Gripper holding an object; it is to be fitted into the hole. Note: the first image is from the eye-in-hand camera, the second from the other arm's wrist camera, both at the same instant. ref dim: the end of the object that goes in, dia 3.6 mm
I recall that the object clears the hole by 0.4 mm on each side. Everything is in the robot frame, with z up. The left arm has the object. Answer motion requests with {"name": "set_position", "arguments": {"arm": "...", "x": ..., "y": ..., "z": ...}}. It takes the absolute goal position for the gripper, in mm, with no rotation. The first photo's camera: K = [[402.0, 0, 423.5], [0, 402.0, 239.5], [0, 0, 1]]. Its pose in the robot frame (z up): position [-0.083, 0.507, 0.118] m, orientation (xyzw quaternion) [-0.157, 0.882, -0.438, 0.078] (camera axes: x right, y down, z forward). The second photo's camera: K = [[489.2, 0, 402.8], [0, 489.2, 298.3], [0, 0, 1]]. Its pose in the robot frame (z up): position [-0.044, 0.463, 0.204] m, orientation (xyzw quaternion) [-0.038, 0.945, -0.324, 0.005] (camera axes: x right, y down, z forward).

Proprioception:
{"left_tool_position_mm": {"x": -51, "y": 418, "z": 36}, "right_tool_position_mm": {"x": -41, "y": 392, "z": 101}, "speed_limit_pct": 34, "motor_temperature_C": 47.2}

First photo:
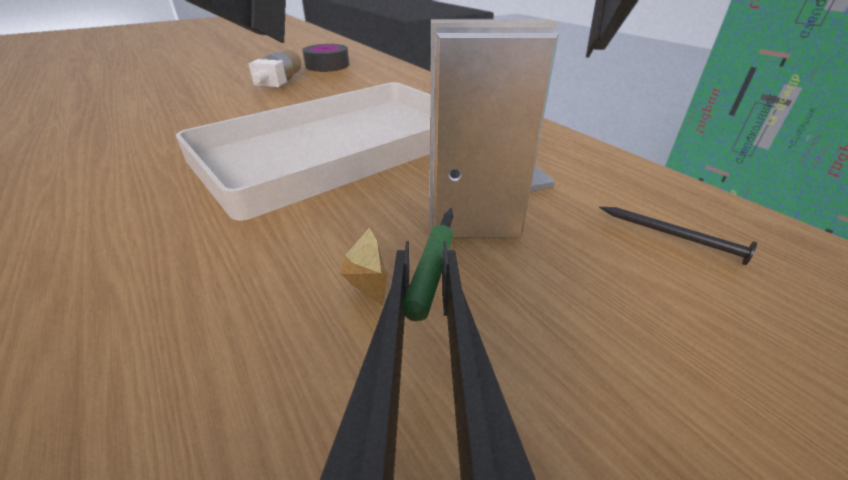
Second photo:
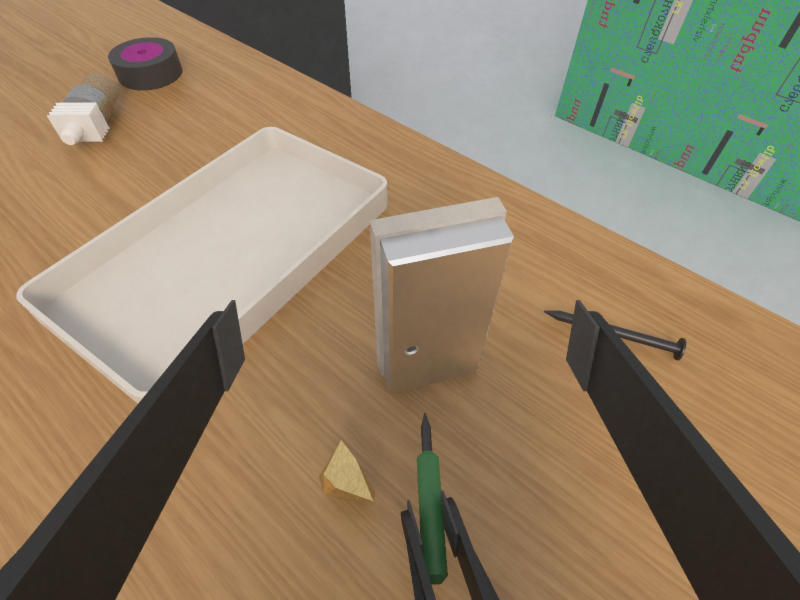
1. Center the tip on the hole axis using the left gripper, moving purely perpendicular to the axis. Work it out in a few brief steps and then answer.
Now at {"x": -51, "y": 418, "z": 36}
Move by {"x": -3, "y": -1, "z": -1}
x: -51 - 3 = -54
y: 418 - 1 = 417
z: 36 - 1 = 35
Answer: {"name": "set_position", "arguments": {"arm": "left", "x": -54, "y": 417, "z": 35}}

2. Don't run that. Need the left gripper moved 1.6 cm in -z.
{"name": "set_position", "arguments": {"arm": "left", "x": -51, "y": 418, "z": 20}}
